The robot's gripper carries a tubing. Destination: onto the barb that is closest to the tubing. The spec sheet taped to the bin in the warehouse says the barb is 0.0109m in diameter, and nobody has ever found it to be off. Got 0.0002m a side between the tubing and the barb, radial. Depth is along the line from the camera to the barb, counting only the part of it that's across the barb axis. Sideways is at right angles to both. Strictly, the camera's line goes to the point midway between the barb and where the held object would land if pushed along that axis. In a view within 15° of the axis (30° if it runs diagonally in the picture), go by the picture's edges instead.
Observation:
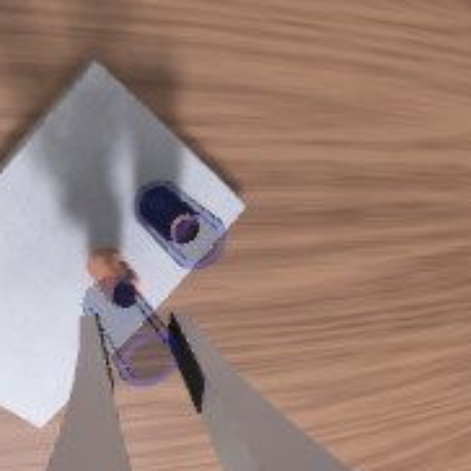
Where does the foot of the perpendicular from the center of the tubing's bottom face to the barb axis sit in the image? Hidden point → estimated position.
(127, 294)
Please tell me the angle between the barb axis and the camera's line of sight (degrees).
35
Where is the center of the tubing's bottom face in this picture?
(109, 300)
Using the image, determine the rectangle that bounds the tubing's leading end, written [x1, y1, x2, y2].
[81, 274, 136, 324]
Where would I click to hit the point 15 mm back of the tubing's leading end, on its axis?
(129, 330)
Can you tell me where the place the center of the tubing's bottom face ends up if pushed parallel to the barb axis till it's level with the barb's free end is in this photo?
(108, 299)
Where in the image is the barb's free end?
(127, 293)
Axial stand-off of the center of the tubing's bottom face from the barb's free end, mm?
0.5 mm
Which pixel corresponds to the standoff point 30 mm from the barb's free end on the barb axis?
(171, 352)
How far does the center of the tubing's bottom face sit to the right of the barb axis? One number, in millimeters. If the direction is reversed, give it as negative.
-4.8
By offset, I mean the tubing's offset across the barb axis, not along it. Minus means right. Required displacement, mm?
-4.8 mm
